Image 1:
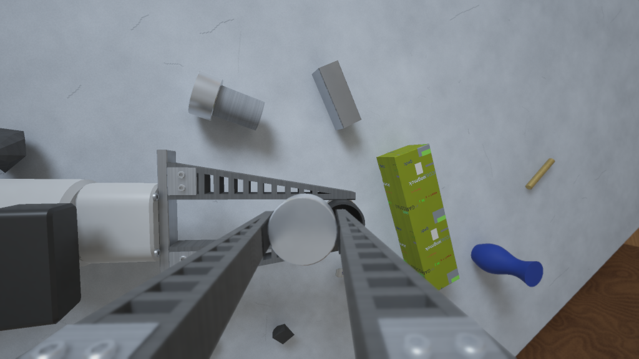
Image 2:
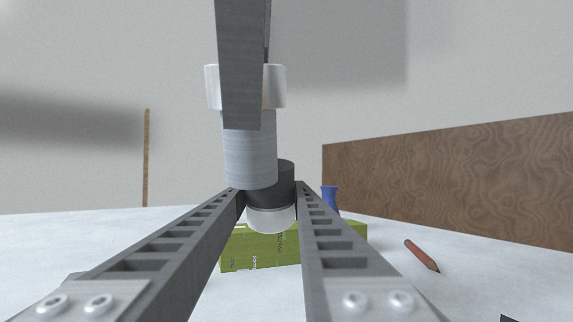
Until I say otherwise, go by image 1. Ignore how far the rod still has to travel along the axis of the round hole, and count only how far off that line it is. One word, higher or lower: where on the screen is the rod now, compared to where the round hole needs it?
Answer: higher
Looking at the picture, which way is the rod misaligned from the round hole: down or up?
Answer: Up
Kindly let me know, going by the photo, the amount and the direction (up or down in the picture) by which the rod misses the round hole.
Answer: Up, 6.4 mm
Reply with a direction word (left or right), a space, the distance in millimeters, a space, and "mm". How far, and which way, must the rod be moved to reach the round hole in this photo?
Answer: right 22.1 mm
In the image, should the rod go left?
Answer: No
